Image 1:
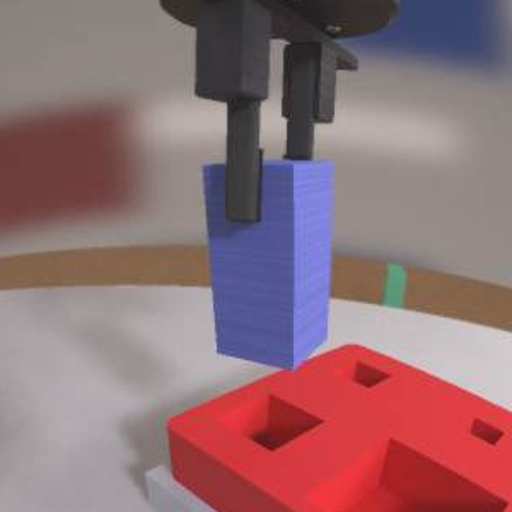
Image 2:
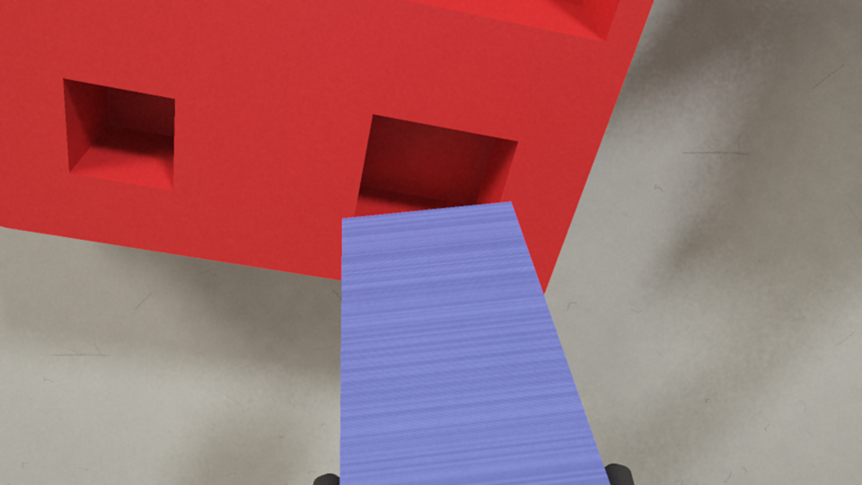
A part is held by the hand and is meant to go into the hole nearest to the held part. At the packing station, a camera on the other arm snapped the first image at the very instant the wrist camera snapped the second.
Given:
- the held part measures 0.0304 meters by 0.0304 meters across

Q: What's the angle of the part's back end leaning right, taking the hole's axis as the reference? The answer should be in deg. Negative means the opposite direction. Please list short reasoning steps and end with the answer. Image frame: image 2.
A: Tip at (432, 277)
30 mm back along its center line: (449, 391)
If it were straight, that would be at (435, 390)
The difference has a component of 14.3 px right
At about 6.36 px/mm, that's 14.3 / 6.36 = 2.2 mm
Its back end leans asin(2.2 / 30) = 4° that way, so its tip points left
Final answer: 4
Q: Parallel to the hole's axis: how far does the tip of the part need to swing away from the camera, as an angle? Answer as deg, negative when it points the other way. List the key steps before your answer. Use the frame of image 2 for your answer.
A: If it were straight, the part would be seen about 36° from end-on
It's seen about 37° from end-on
Its back end leans 37 - 36 = 1° away from the camera, so its tip points toward the camera
Final answer: 1
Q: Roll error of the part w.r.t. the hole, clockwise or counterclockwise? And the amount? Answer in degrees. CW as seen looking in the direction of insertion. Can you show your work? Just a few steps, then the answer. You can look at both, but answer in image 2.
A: Across its tip, its midline runs from (352, 285) to (510, 268)
Matched to the hole, that would run from (352, 267) to (508, 285)
So it's rolled about 15° counterclockwise
Final answer: counterclockwise, 15°
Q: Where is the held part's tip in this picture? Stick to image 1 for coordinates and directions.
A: (273, 345)
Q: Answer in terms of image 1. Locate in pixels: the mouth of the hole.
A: (270, 419)
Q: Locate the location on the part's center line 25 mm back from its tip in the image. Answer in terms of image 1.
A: (273, 282)
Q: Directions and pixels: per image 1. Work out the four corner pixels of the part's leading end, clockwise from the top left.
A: (217, 353), (258, 324), (327, 339), (293, 371)
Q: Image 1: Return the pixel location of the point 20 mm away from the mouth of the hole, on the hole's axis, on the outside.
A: (272, 375)
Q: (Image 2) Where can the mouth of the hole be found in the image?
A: (431, 191)
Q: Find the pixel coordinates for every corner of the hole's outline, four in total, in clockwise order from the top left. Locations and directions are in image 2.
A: (372, 114), (518, 141), (482, 259), (350, 237)
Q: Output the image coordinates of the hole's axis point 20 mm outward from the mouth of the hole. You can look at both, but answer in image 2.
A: (432, 240)
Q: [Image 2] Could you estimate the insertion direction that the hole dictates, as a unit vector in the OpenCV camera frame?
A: [-0.02, -0.56, 0.83]
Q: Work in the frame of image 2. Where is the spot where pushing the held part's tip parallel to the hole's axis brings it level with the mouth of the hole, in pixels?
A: (429, 192)
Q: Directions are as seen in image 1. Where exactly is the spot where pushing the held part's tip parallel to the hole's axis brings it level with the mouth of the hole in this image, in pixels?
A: (270, 418)
